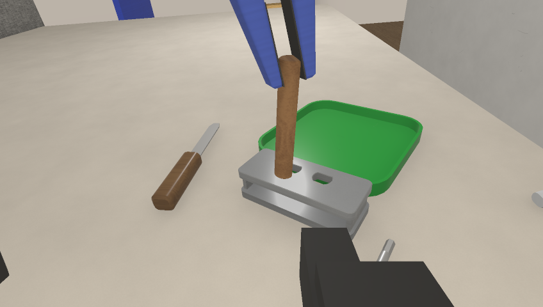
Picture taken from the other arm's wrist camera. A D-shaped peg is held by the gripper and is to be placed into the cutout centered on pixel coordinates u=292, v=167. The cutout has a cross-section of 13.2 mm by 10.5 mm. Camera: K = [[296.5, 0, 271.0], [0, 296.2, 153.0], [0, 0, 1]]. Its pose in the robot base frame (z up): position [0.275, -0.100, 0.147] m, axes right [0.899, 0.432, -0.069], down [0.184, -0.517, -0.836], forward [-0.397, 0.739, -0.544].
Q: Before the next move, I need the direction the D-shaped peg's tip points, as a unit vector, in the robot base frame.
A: [-0.09, -0.02, -1.00]
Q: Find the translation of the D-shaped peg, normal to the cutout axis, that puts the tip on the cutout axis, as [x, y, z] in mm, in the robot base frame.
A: [-0.3, 14.6, 0.0]
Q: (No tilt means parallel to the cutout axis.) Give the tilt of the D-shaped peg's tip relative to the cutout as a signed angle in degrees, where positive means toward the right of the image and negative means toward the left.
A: -5°
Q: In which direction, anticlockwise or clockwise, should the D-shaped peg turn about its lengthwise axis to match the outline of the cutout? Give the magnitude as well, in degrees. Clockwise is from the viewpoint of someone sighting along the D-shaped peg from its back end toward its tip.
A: anticlockwise, 38 degrees
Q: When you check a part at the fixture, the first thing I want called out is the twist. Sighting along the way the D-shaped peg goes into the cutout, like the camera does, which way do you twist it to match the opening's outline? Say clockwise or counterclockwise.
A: counterclockwise
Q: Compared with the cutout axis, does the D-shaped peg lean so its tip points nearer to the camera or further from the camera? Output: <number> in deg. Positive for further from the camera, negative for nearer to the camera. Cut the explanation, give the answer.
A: 1
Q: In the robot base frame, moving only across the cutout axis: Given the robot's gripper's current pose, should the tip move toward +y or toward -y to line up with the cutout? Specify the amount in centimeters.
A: +y, 1.46 cm
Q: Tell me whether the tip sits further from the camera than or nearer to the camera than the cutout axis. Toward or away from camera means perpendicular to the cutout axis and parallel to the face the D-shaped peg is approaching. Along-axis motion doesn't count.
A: nearer
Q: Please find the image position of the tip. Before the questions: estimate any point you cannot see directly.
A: (283, 173)
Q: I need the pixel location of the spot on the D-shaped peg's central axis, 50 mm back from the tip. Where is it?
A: (288, 103)
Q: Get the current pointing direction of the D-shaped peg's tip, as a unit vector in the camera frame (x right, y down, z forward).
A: [-0.02, 0.83, 0.56]
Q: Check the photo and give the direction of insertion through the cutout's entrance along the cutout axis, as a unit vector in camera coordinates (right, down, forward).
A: [0.07, 0.84, 0.54]
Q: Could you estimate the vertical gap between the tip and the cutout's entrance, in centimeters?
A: 0.52 cm
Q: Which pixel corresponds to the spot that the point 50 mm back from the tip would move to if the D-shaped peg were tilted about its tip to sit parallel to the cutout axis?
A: (279, 102)
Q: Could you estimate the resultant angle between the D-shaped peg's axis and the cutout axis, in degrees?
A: 5 degrees
